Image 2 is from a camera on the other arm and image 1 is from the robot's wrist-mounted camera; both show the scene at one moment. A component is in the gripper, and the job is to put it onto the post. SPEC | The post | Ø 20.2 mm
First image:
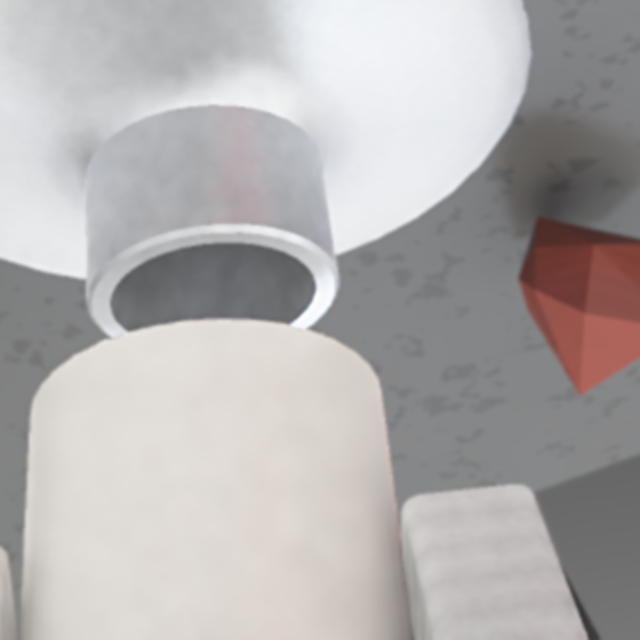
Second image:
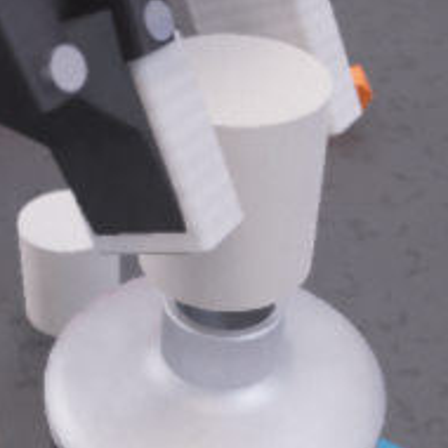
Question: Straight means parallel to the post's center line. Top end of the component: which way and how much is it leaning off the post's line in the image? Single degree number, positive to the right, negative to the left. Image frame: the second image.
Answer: -2°

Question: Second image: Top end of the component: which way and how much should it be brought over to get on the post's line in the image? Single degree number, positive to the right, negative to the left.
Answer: 2°

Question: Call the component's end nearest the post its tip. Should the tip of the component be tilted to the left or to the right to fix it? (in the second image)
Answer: The tip should be tilted to the left.

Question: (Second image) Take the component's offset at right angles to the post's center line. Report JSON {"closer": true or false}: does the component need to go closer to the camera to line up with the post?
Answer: {"closer": false}

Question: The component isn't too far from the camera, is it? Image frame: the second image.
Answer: No, it isn't.
